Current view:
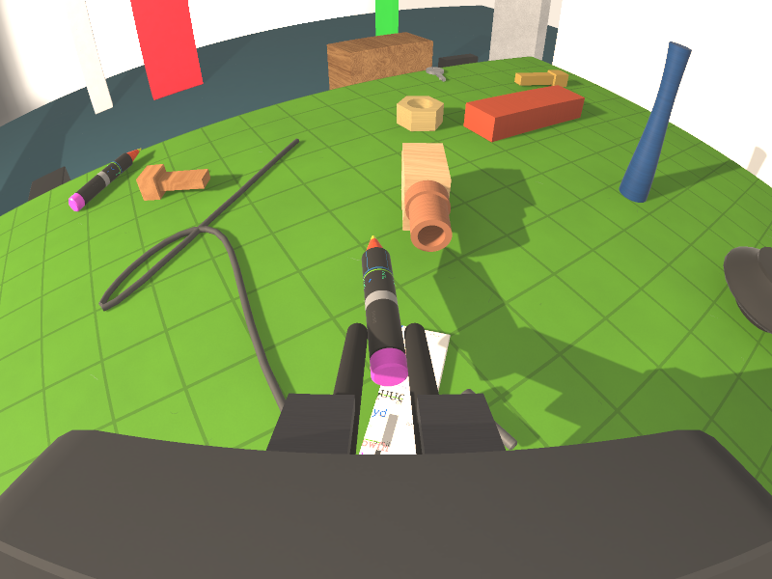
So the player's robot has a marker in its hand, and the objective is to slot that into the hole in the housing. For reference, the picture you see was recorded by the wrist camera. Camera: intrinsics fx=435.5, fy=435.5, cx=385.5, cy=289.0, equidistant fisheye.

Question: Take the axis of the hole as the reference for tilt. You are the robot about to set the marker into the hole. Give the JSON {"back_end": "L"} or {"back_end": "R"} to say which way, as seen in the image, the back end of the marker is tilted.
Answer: {"back_end": "R"}
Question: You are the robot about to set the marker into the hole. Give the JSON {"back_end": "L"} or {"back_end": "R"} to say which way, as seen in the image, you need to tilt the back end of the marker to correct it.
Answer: {"back_end": "L"}
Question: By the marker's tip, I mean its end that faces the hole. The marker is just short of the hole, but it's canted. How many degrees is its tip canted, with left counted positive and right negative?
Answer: +5°
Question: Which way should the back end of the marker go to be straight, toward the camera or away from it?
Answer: Away from the camera, by 5°.
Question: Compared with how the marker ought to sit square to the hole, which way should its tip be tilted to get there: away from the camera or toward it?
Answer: Toward it
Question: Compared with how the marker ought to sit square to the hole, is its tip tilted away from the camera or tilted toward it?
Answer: Away from the camera
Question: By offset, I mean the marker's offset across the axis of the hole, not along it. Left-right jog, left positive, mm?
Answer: -32 mm
